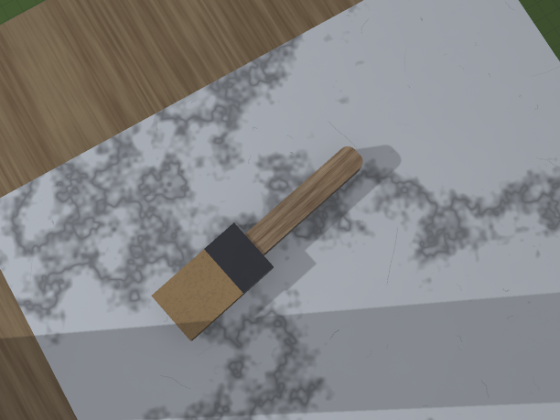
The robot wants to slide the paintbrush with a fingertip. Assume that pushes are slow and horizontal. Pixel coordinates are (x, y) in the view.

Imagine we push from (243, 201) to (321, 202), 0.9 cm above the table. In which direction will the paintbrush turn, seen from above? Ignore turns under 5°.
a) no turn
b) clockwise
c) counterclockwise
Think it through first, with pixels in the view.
In the view, it goes mostly right.
The center of mass is at (251, 247).
The push's line passes above the center of mass.
Pushing right, above the center of mass, turns it clockwise.
Answer: b
